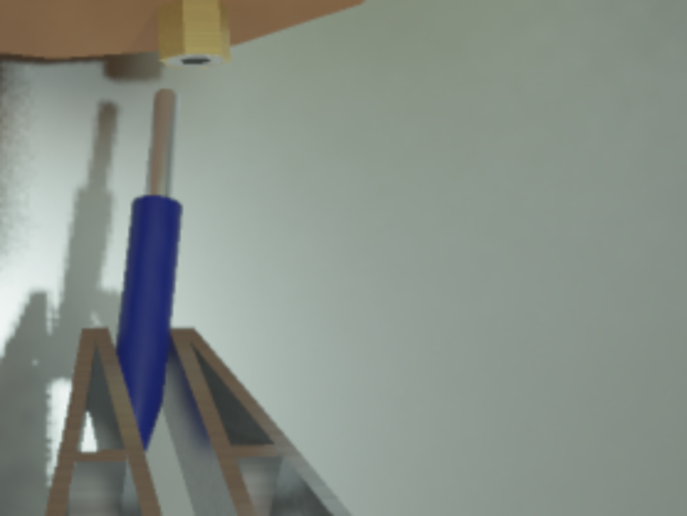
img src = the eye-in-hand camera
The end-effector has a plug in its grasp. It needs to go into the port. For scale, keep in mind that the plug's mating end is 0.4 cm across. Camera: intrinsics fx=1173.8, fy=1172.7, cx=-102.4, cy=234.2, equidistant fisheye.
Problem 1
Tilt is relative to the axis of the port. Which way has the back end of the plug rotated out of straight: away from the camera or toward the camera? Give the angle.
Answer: Toward the camera, 16.6°
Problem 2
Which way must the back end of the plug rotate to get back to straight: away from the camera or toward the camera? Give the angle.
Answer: Away from the camera, 16.6°
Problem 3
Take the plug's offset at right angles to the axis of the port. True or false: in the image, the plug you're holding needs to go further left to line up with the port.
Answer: False
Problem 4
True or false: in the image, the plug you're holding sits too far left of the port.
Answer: True
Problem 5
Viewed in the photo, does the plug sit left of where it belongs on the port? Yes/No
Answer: Yes
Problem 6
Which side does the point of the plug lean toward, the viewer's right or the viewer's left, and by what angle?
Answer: The viewer's right, 5.9°
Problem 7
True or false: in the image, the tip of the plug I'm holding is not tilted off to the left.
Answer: True
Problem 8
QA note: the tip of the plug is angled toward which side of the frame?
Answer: Right
